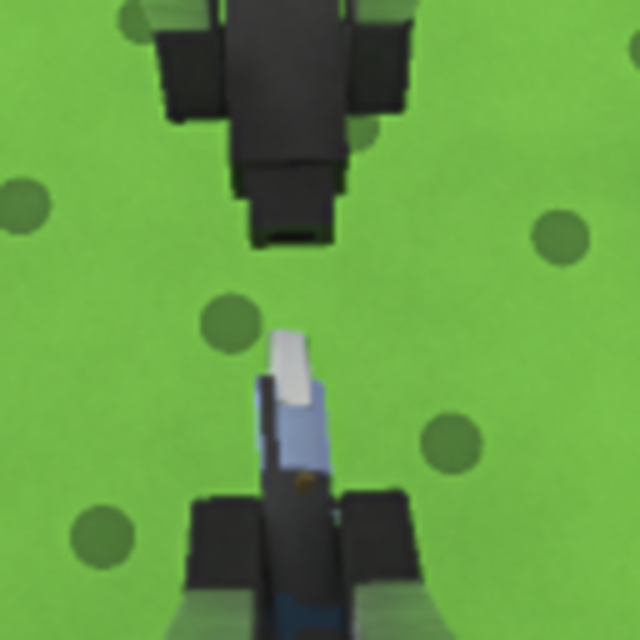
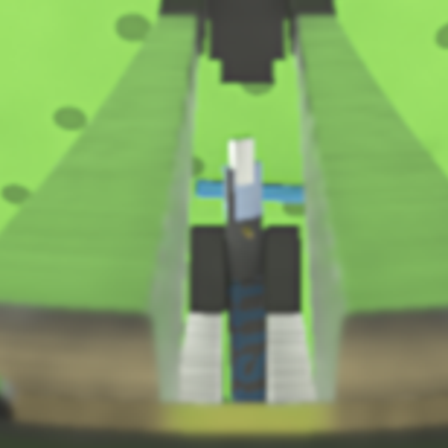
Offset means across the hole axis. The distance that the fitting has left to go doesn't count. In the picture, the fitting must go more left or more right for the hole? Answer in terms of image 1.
More right
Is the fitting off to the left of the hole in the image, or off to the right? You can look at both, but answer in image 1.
It's off to the left.
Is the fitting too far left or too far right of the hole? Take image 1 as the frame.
left
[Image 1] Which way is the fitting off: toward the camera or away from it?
Toward the camera, 2.6 mm.
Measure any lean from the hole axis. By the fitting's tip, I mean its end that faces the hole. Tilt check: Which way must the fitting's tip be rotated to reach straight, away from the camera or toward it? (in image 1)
The tip must be rotated 17° toward the camera.
